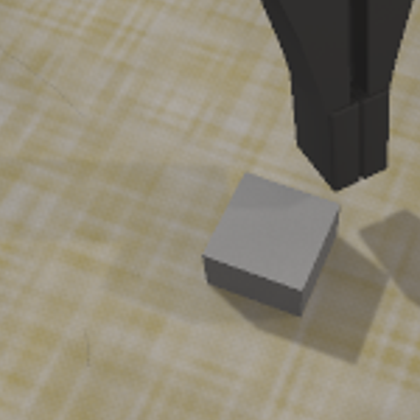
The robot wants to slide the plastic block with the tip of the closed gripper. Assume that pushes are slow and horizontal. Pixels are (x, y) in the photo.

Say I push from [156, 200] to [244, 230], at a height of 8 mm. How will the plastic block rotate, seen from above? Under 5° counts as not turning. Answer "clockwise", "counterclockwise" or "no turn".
no turn

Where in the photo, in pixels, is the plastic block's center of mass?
[272, 244]
